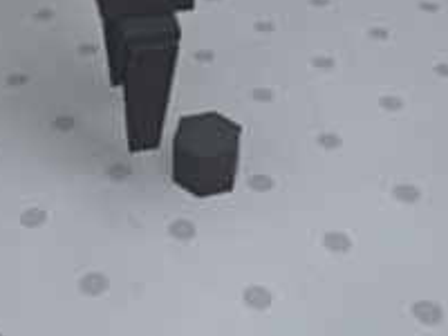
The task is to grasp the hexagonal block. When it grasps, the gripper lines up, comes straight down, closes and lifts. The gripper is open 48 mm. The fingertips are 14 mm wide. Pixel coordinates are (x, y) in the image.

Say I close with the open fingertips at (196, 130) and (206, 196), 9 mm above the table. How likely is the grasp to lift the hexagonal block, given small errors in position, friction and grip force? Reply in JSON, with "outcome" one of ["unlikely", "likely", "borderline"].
{"outcome": "likely"}
